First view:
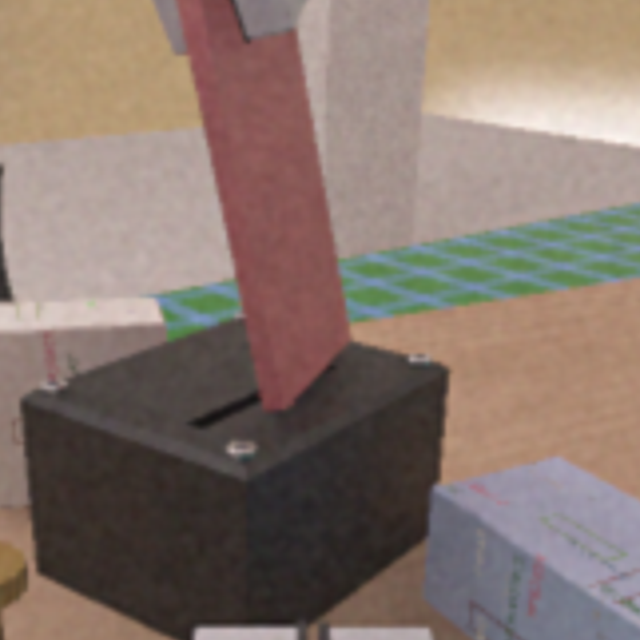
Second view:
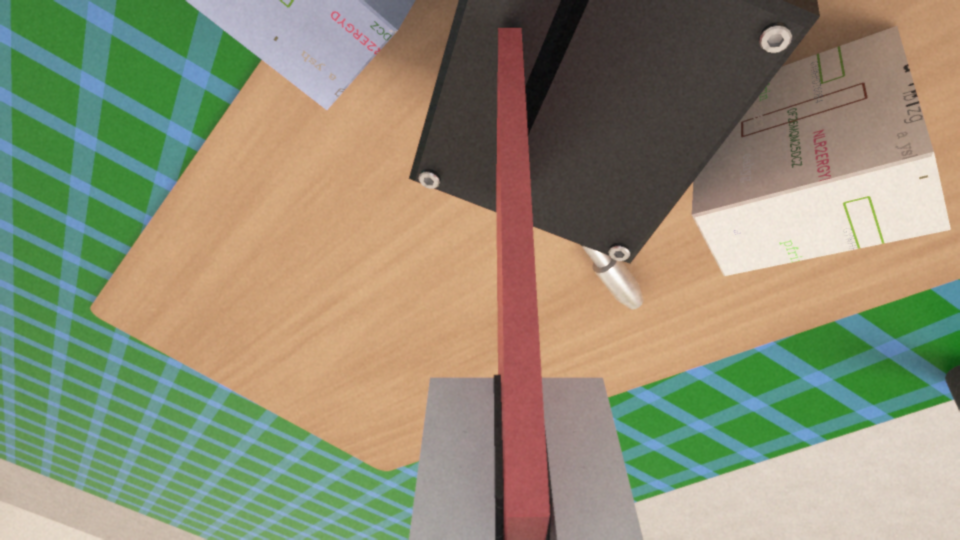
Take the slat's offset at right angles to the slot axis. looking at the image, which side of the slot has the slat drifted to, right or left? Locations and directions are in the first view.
right
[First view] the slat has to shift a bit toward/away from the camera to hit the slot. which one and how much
toward, 9.0 mm
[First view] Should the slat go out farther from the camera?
No
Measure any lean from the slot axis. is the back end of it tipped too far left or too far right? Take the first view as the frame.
left
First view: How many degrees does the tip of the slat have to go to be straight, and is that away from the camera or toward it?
4°, away from the camera
